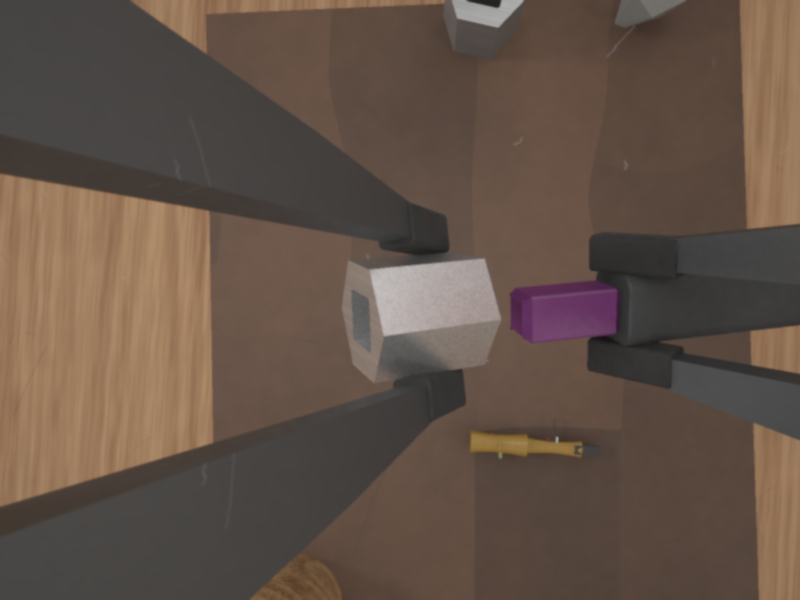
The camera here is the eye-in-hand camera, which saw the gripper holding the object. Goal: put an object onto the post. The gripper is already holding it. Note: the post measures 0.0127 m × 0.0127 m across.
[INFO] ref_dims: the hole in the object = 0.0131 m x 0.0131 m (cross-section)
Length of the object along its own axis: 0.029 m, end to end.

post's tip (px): (516, 315)
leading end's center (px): (470, 306)
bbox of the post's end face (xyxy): [509, 292, 523, 340]
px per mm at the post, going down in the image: 3.7
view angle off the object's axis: 62°
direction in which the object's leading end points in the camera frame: [0.92, -0.11, 0.37]
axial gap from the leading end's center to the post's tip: 14 mm
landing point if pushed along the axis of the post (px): (522, 301)
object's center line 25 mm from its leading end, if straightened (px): (373, 315)

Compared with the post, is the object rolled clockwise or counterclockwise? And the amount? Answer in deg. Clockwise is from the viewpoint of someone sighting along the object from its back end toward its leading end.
0°

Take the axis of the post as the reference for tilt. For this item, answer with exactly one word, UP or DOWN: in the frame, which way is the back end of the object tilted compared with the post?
DOWN

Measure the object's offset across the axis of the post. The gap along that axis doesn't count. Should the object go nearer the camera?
No

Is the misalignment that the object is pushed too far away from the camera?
No

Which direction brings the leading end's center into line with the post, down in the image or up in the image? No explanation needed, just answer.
down

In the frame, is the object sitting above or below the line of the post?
Above

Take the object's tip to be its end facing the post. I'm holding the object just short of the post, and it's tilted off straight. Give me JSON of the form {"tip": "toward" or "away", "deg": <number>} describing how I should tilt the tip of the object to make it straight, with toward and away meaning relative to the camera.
{"tip": "toward", "deg": 12}

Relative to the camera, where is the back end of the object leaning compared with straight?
Toward the camera
